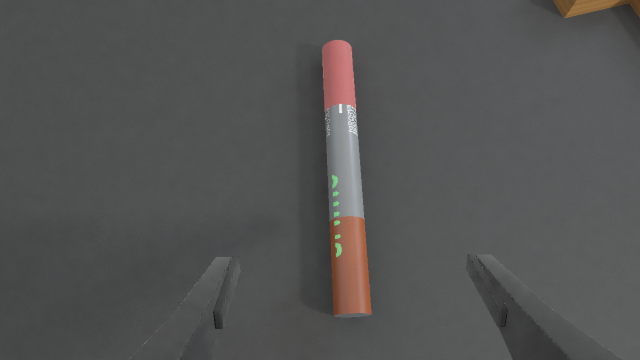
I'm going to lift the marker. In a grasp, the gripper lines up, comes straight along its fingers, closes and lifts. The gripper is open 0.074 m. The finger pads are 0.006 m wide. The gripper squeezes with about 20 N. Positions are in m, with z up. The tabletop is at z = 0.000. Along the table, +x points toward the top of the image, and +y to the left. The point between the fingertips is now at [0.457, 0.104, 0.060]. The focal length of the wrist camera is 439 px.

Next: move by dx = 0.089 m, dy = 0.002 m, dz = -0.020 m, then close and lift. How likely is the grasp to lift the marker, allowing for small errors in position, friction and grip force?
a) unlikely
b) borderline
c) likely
a

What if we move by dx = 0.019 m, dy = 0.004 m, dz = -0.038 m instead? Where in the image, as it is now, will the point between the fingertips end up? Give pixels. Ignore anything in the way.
[336, 238]
